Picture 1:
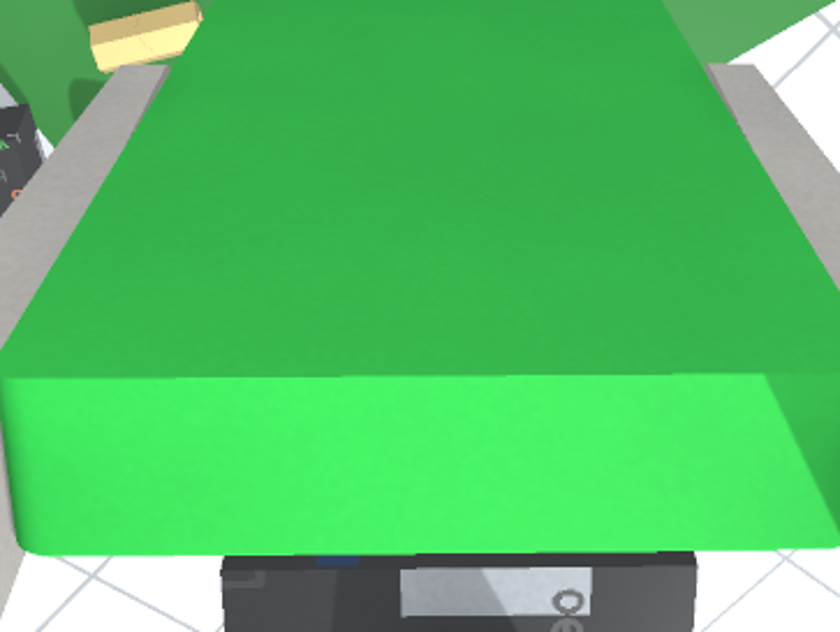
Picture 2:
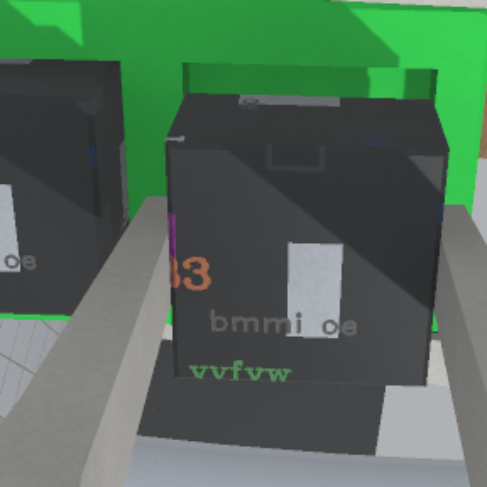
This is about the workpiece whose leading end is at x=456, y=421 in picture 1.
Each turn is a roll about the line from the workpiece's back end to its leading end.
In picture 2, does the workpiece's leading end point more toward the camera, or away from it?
away
